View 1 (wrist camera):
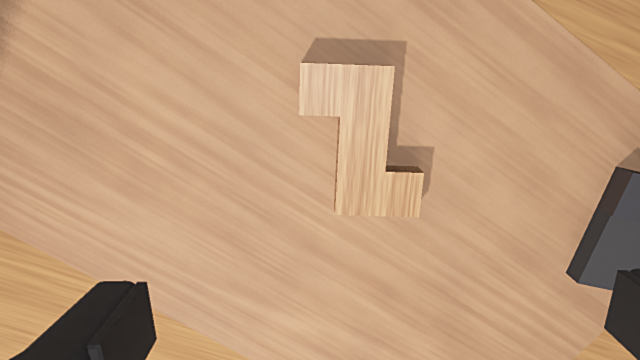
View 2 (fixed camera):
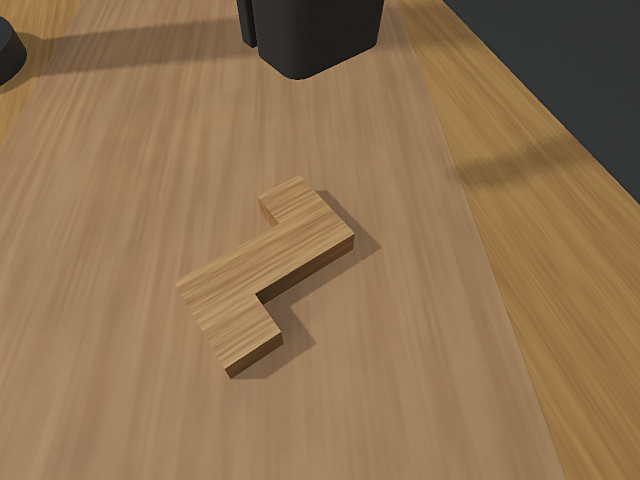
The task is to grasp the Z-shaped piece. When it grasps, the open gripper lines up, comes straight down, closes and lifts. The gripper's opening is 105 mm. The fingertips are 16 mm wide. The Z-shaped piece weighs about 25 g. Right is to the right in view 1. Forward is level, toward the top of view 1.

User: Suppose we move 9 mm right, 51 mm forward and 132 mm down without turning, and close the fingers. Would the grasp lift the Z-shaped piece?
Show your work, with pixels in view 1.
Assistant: Open fingertips: (259, 64) and (465, 60)
Their height above the table: 6 mm
Way in: clear.
The fingers overlap it by 7 mm from their tips.
Width at the pads: 47 mm
Once gripped, the pads press on it about 5° from head-on.
Weight: about 25 g
Center of mass: (361, 142), 39 mm horizontally from the middle of where it's gripped
The pads can hold that.
Answer: Yes.
